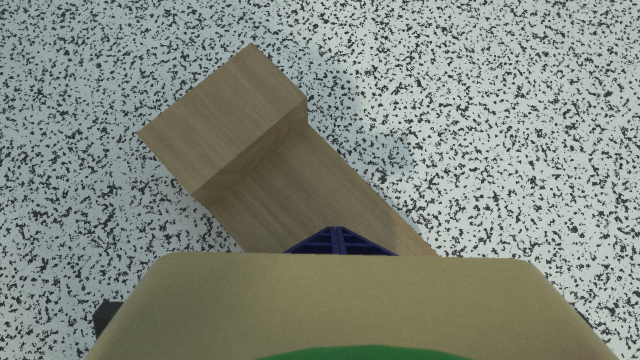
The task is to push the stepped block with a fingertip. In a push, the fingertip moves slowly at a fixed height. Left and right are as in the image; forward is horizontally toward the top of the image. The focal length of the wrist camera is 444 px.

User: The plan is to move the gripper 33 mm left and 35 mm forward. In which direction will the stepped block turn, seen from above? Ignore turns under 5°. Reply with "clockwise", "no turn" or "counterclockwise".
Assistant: no turn
